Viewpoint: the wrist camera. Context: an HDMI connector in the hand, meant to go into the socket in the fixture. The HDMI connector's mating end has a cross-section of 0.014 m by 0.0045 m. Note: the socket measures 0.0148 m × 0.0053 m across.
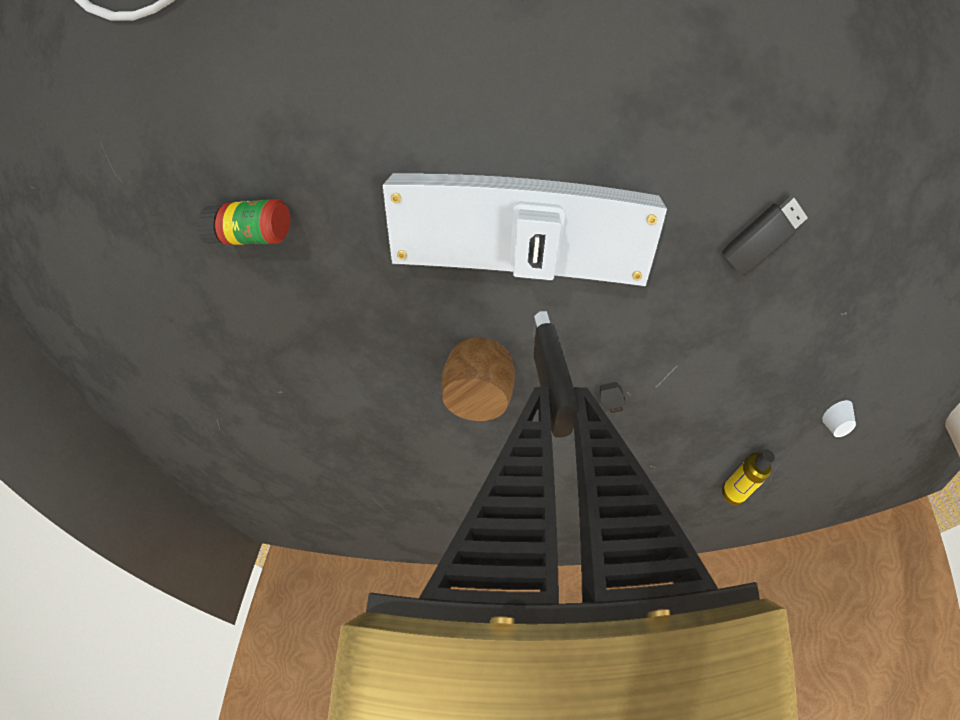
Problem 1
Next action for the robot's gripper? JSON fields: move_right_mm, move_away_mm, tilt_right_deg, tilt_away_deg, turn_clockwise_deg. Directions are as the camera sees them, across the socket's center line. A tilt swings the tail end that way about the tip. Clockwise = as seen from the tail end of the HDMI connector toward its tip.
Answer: {"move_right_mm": -1.8, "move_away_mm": -21.6, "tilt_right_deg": -12, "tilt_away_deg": -3, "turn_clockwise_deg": 3}
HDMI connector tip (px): (539, 325)
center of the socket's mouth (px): (536, 251)
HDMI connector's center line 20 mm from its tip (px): (549, 363)
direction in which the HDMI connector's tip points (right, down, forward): [-0.09, -0.73, 0.67]
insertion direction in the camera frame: [0.12, -0.71, 0.70]
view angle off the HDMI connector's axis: 44°
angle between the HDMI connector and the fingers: 8°
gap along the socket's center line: 18.7 mm
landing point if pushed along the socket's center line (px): (539, 296)
